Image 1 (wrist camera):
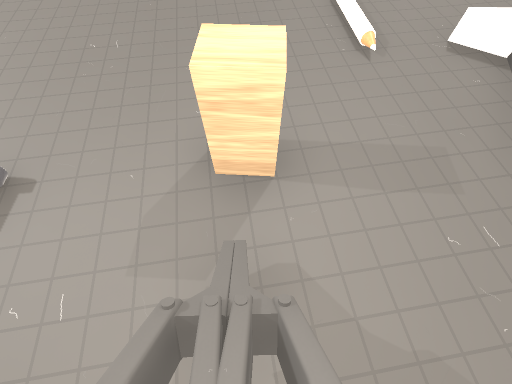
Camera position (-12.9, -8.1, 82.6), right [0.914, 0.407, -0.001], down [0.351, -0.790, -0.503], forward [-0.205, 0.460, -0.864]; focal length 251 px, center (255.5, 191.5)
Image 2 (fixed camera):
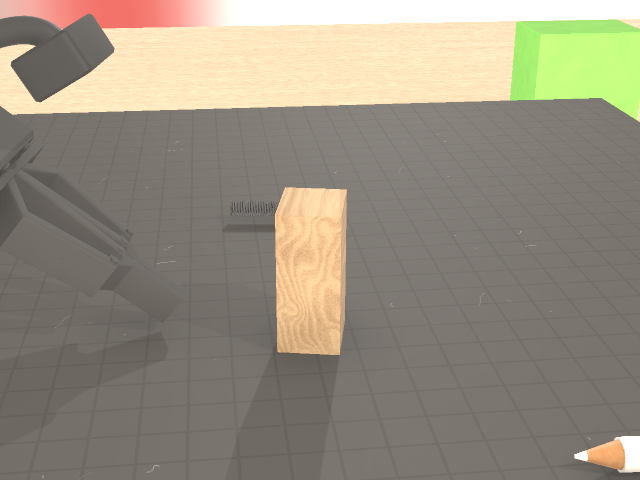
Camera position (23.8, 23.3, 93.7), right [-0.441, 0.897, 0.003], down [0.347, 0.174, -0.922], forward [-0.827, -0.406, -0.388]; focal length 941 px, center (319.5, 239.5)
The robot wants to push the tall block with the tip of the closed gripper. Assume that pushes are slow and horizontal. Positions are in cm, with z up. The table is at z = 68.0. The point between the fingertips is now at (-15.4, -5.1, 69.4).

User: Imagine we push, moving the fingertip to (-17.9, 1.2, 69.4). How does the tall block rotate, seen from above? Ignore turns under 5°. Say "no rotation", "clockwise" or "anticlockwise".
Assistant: no rotation

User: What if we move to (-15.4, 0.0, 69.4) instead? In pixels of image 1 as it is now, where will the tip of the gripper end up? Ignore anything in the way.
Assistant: (271, 182)

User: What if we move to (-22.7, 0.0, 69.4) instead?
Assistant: (173, 144)
